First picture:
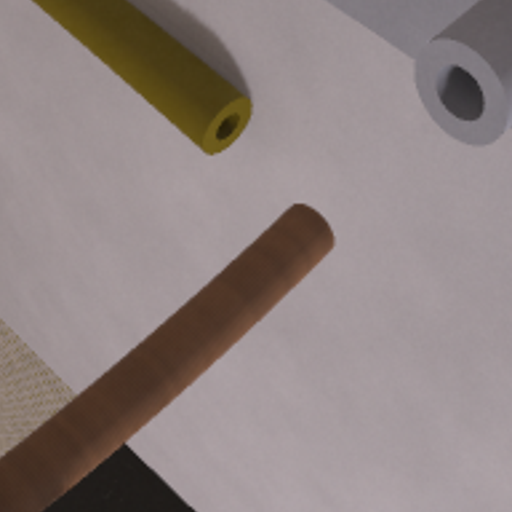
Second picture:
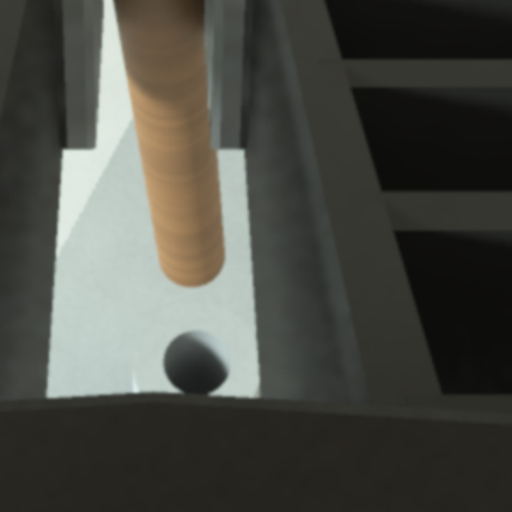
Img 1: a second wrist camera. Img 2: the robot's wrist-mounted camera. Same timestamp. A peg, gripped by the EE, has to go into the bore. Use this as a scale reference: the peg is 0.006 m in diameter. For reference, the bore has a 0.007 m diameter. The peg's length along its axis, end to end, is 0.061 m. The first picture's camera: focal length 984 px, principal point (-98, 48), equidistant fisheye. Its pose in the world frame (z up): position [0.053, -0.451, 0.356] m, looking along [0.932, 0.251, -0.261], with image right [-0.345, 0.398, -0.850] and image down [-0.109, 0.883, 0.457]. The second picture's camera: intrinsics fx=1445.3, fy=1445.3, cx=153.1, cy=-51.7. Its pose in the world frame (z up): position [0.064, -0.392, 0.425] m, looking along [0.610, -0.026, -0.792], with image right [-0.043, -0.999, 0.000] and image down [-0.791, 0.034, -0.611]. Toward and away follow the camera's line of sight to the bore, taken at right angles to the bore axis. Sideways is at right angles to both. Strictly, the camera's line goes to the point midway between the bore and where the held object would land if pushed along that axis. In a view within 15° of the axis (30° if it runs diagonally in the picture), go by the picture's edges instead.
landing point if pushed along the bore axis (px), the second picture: (186, 364)
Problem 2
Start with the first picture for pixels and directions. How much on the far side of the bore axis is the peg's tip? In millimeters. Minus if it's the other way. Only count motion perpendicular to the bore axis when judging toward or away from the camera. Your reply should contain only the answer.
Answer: 0.6
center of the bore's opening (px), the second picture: (196, 362)
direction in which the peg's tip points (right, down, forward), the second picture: [0.07, 0.56, 0.83]
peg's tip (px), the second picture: (191, 255)
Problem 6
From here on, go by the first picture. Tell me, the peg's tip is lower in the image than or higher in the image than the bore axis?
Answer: lower
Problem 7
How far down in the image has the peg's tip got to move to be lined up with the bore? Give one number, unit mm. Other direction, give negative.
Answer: -0.9
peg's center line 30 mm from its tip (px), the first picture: (87, 430)
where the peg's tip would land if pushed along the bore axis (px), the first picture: (462, 101)
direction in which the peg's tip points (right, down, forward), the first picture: [0.80, -0.53, 0.30]
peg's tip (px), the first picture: (311, 227)
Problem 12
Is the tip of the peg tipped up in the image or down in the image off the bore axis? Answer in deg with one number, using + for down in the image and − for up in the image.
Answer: -5
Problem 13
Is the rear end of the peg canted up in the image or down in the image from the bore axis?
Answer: down
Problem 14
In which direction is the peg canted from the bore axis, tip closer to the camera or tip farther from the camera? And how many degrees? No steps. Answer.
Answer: 0 degrees
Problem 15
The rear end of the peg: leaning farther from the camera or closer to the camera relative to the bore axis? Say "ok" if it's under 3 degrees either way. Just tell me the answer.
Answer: ok
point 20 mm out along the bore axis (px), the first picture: (344, 189)
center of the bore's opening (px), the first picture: (459, 93)
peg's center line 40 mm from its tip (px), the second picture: (162, 26)
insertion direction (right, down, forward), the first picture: [0.85, -0.46, 0.26]
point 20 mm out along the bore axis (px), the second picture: (202, 279)
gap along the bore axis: 25.3 mm
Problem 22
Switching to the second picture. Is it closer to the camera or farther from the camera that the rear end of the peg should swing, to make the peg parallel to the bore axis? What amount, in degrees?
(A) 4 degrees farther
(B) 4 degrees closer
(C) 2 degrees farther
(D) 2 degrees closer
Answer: A
